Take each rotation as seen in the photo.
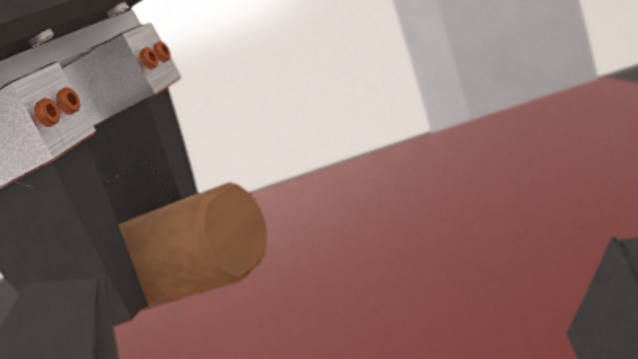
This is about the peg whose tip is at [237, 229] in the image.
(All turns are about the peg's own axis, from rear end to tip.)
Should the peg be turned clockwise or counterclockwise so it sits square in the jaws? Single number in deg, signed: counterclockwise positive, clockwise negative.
5
